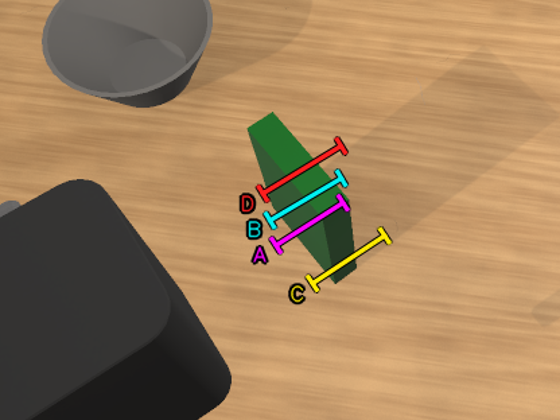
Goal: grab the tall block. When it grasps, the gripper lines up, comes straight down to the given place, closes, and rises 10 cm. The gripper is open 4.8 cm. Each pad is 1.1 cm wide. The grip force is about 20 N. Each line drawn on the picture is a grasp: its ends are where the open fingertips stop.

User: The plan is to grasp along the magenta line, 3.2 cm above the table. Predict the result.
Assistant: It's held firmly, and lifts cleanly.
